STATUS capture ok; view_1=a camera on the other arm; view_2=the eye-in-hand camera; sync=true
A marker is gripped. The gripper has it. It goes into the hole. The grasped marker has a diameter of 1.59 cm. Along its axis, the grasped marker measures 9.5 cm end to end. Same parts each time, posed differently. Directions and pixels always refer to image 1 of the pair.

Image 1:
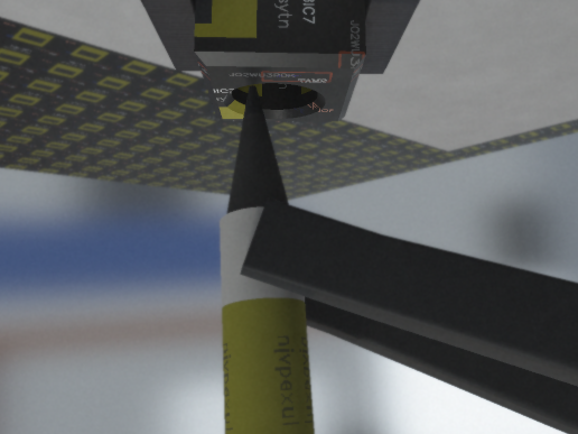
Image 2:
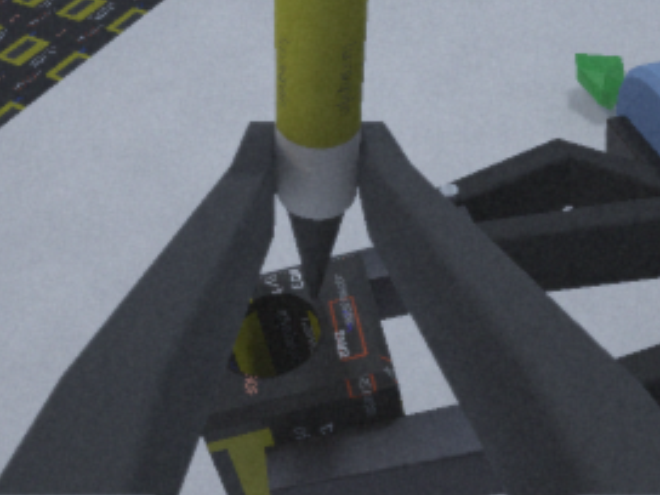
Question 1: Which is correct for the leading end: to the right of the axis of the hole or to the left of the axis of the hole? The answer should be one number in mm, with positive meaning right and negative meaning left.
-5.1
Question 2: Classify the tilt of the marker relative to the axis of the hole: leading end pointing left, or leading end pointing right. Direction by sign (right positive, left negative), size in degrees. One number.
-3
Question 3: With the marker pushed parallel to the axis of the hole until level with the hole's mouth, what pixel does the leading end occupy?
(252, 86)
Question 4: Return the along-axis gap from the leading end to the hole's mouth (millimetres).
0.3 mm

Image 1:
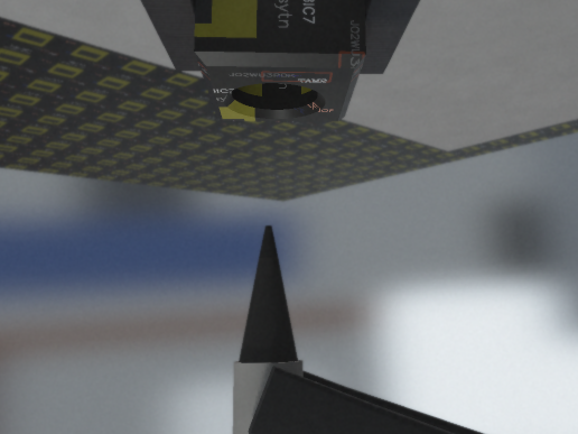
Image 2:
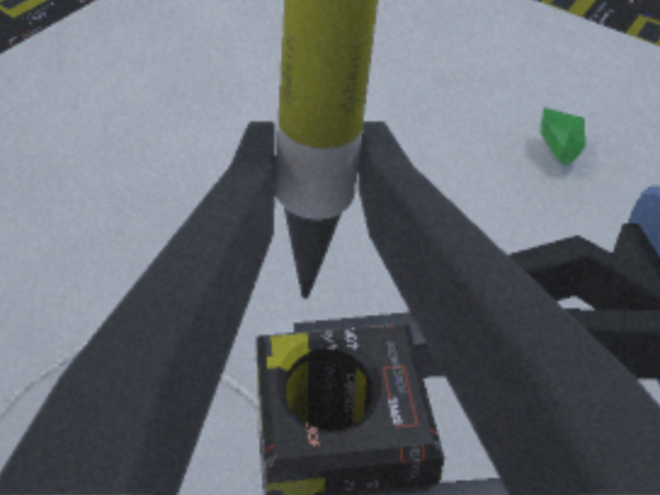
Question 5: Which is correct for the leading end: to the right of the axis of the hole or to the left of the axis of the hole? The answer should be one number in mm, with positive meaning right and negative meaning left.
-1.4
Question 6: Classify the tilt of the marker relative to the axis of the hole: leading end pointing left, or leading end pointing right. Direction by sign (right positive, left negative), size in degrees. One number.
0
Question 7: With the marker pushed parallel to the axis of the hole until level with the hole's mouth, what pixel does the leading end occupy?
(269, 110)
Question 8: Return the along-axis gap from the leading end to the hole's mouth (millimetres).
29.1 mm

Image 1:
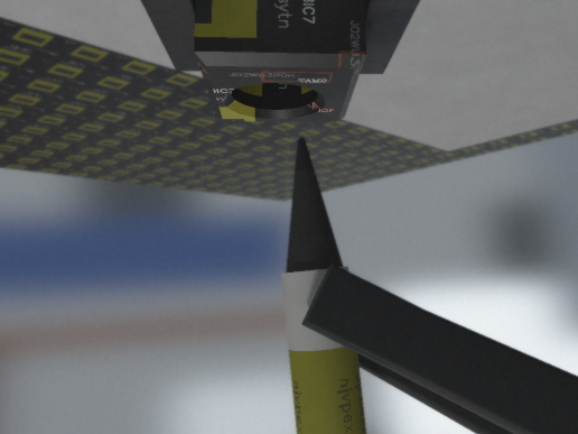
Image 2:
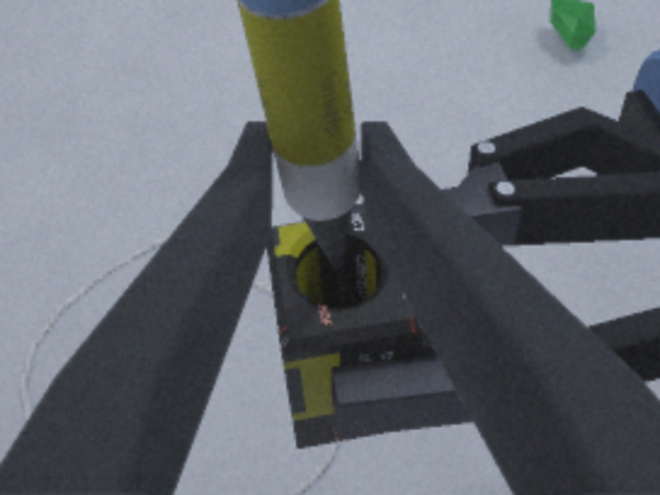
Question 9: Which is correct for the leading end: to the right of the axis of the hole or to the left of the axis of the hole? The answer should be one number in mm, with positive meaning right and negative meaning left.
6.3
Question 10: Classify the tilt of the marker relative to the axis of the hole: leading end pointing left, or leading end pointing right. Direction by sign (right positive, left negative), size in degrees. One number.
-6
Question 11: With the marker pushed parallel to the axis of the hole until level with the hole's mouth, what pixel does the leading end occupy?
(300, 104)
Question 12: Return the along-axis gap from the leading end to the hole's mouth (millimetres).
8.6 mm

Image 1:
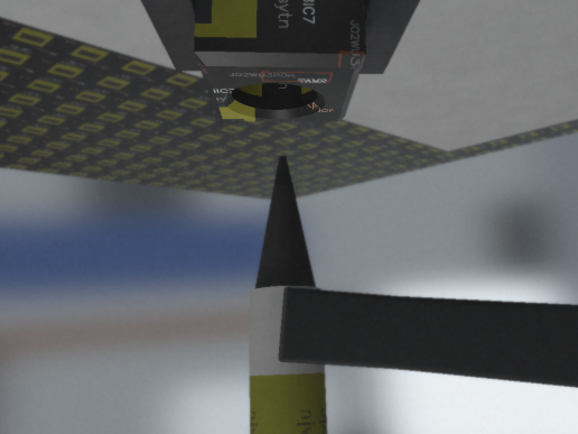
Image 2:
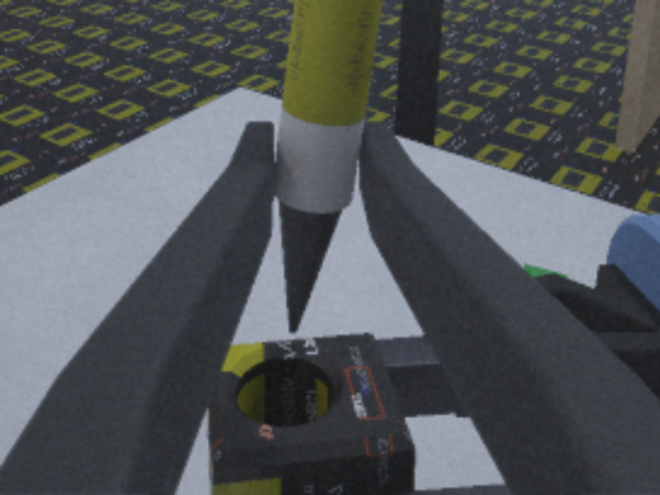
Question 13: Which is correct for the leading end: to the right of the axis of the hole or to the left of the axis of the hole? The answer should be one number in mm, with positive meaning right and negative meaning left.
1.9
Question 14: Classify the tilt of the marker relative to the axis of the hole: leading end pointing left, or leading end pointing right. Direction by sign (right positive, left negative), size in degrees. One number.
-1
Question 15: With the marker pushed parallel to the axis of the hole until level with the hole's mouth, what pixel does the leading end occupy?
(282, 100)
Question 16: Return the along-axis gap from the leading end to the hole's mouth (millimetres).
13.7 mm

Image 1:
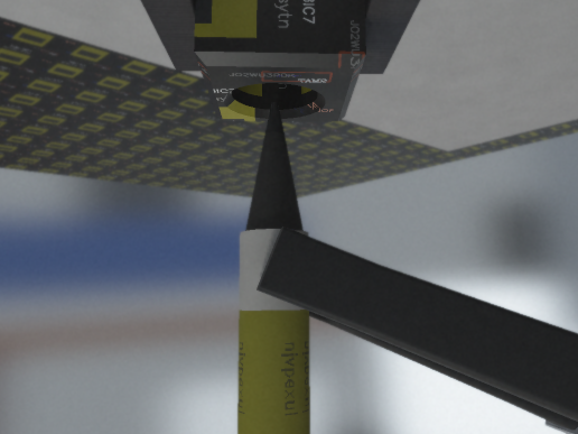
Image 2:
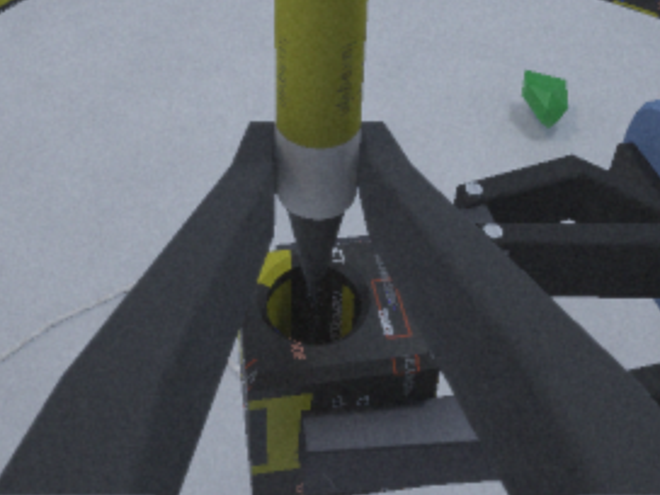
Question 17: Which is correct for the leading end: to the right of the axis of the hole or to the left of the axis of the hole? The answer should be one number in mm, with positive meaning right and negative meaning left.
0.0
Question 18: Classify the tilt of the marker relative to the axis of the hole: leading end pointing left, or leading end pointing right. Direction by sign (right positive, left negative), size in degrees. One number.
0
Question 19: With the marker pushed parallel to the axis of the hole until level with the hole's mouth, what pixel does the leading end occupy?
(274, 102)
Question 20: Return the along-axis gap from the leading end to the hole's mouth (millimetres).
0.2 mm
